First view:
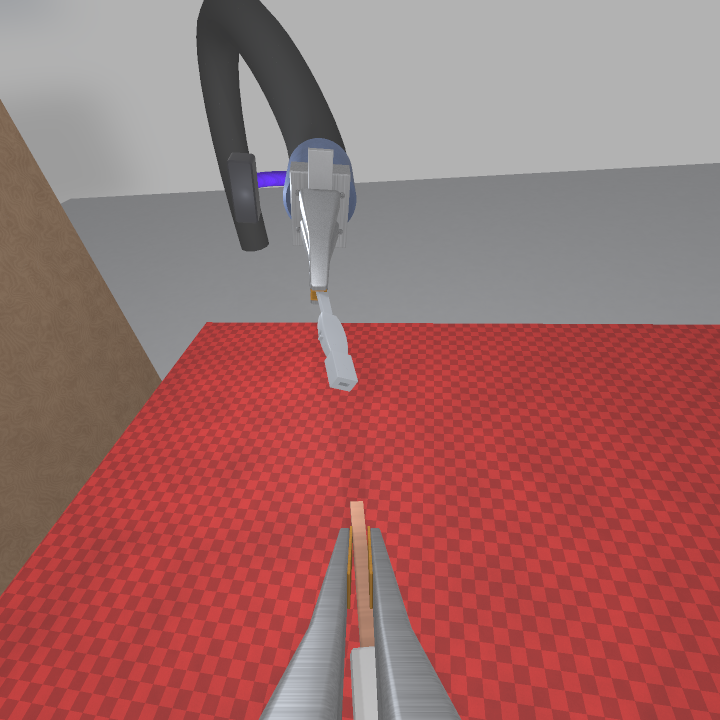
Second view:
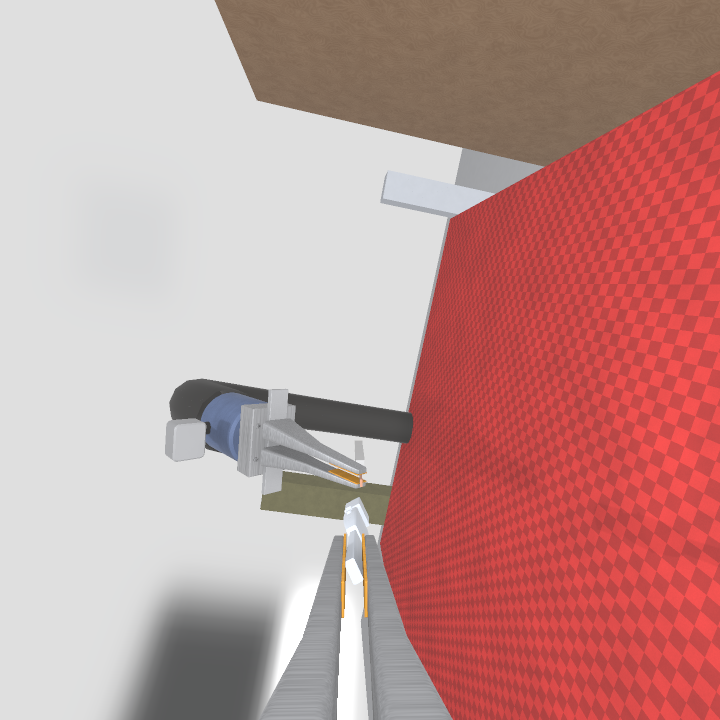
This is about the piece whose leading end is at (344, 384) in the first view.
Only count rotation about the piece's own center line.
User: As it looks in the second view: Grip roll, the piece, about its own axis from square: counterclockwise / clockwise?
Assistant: Counterclockwise
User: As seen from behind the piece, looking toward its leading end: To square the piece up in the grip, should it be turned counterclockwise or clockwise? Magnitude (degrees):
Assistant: Clockwise, 25.7 degrees
